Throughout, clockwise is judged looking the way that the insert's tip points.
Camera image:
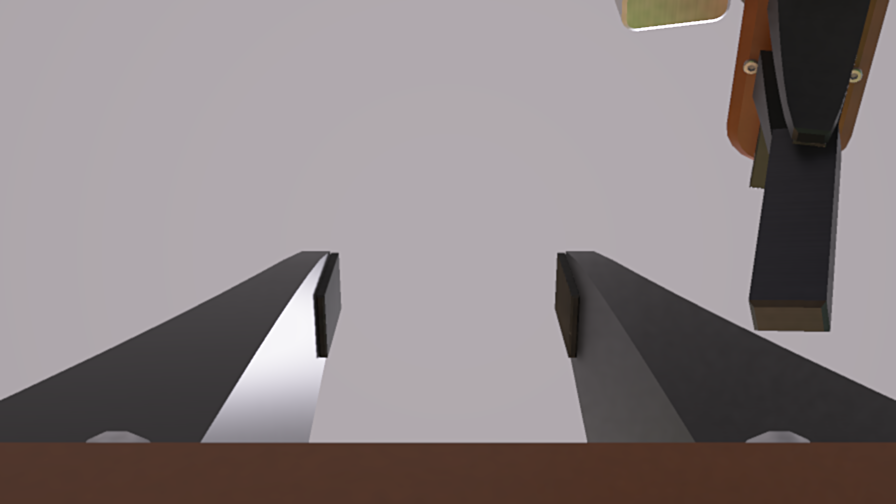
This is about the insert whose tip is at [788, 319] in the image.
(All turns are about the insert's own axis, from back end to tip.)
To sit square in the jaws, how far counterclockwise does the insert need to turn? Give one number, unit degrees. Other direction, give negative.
14.9
